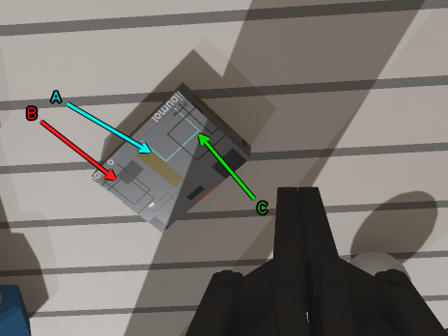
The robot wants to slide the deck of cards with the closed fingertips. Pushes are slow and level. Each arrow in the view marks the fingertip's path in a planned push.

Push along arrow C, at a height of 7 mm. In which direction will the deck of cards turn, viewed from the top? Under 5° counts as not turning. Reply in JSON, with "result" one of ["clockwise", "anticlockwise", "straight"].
{"result": "anticlockwise"}
